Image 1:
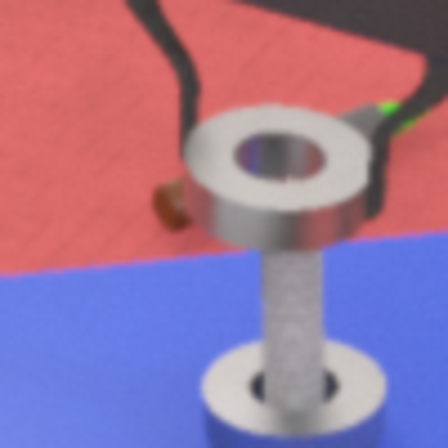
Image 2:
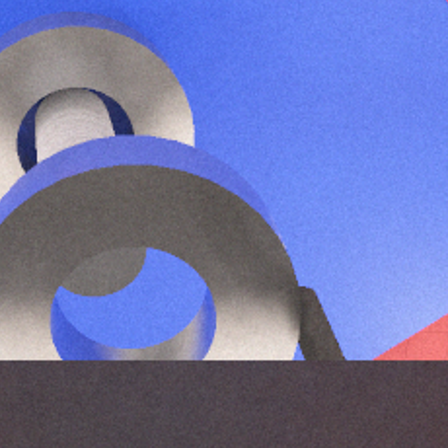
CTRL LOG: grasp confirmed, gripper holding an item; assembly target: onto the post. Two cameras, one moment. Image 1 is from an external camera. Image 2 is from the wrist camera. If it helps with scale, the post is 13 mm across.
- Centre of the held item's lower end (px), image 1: x=277, y=201
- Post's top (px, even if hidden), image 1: x=290, y=222
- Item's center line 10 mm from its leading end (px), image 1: x=279, y=160
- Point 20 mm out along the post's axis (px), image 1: x=287, y=135
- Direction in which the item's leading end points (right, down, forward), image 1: [-0.11, 0.74, 0.66]
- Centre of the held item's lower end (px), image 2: x=130, y=281
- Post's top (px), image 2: x=95, y=251
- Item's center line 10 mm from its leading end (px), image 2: x=132, y=319
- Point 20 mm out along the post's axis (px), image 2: x=110, y=332
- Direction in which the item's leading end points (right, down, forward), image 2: [0.00, -0.37, 0.93]
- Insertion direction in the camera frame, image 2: [-0.09, -0.39, 0.92]
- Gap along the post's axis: 2.1 mm
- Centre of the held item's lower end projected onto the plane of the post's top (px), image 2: x=128, y=274
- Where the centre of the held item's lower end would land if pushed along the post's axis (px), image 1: x=278, y=210
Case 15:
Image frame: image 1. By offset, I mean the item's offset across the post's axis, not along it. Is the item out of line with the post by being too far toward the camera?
No
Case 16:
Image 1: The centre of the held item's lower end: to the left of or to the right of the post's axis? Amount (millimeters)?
2.4 mm left
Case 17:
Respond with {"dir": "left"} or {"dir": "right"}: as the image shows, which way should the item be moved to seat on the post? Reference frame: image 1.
{"dir": "right"}
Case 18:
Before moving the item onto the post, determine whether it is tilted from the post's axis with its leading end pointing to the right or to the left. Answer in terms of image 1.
Left
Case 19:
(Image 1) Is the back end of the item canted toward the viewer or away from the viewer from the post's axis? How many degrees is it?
3.5 deg toward
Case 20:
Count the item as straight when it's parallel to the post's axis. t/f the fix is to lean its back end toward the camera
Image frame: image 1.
false
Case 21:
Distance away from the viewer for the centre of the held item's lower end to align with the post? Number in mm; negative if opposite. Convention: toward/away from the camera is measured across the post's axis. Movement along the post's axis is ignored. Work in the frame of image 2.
-4.1
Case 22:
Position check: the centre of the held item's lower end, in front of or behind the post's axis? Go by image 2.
Behind
